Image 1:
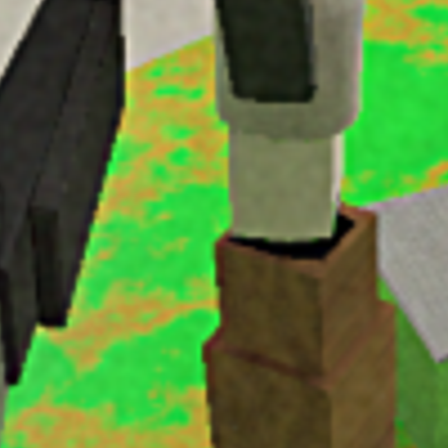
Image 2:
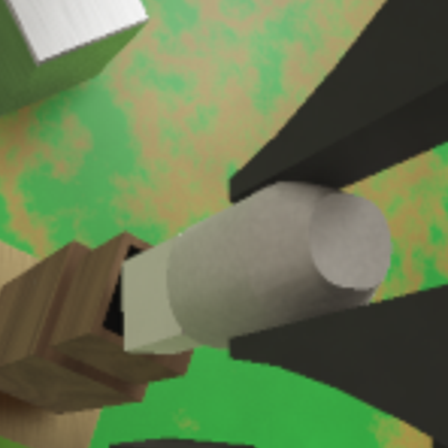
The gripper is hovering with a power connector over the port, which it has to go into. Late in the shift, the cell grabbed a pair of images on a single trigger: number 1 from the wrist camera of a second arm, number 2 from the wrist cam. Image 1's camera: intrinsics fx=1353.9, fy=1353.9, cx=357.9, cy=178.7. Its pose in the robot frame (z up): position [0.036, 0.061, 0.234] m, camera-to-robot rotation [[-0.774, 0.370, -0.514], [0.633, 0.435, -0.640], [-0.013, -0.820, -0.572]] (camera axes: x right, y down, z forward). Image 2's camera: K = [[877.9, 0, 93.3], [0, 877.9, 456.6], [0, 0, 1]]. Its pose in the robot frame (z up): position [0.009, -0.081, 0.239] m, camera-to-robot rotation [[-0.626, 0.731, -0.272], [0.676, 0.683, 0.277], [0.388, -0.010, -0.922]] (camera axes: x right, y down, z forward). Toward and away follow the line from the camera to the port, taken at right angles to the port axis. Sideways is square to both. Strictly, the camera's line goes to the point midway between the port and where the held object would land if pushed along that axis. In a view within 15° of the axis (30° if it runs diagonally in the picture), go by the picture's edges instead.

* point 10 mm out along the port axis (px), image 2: [189, 291]
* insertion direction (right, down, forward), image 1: [0.01, 0.82, 0.57]
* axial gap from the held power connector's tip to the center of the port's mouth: 3.3 mm
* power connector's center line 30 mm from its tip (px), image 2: [300, 260]
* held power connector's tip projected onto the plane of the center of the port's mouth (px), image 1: [289, 234]
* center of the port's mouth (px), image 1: [295, 227]
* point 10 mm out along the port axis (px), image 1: [292, 164]
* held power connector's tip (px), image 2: [162, 310]
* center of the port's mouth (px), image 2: [155, 304]
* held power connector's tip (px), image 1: [288, 213]
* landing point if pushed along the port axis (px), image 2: [151, 314]
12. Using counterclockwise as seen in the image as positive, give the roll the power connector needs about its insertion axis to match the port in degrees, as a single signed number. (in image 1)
-20
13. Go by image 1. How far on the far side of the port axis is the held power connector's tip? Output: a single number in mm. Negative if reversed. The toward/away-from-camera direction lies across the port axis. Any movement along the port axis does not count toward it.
-1.4
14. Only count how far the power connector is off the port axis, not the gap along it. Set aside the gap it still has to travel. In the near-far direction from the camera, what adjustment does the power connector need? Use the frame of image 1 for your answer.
Move it farther from the camera.
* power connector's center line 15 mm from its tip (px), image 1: [288, 114]
